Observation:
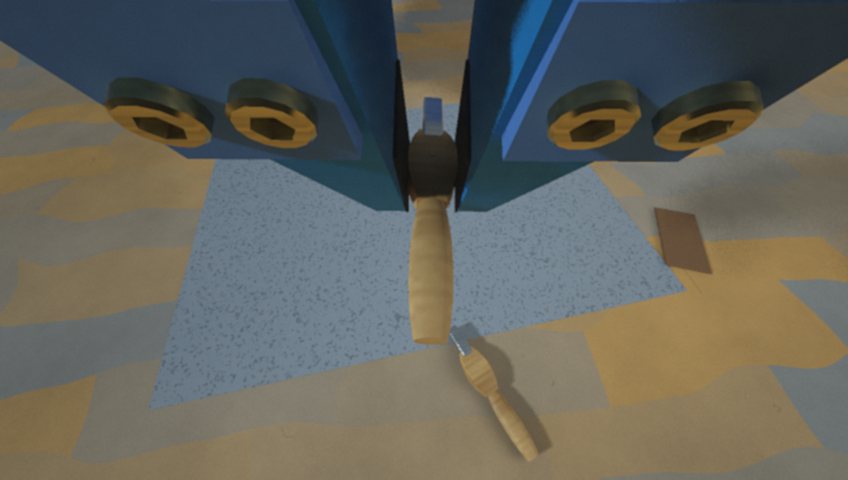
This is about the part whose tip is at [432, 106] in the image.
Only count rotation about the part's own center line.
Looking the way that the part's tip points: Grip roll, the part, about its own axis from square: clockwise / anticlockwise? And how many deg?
5 degrees clockwise
